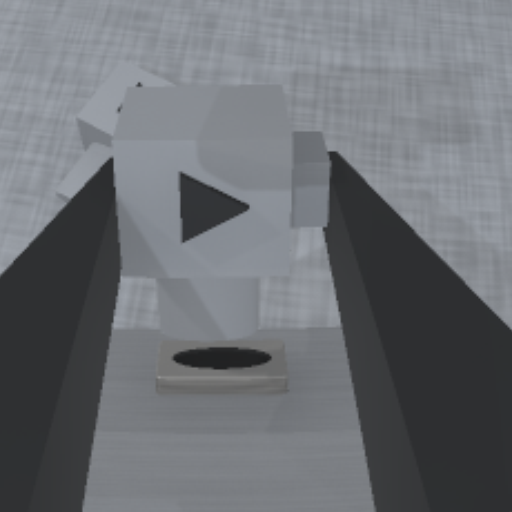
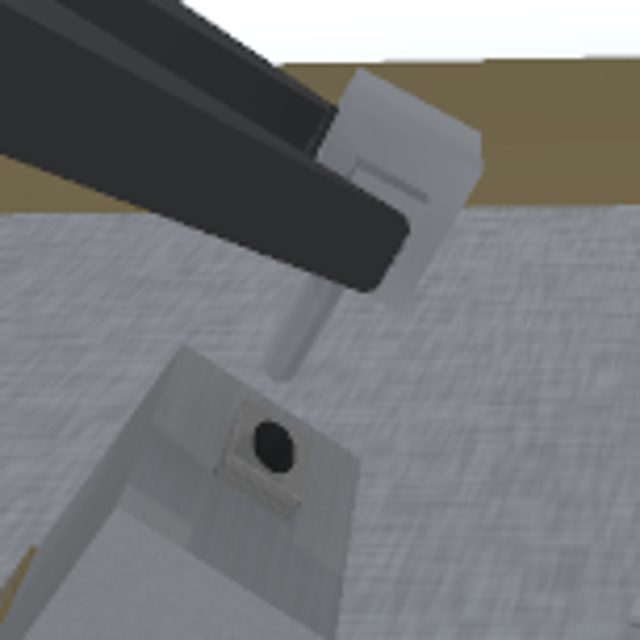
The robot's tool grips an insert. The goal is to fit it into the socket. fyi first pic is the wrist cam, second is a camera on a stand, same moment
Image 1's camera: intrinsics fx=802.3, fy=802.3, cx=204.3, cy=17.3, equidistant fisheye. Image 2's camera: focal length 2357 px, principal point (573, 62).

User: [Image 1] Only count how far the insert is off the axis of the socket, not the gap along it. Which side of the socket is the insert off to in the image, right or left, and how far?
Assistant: Left, 2.7 mm

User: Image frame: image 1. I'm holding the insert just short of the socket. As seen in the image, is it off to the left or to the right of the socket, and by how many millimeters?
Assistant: To the left, 2.7 mm

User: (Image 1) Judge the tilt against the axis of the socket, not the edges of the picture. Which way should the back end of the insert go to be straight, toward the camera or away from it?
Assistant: Away from the camera, by 6°.

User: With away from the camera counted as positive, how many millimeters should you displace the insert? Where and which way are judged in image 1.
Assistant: 7.3 mm
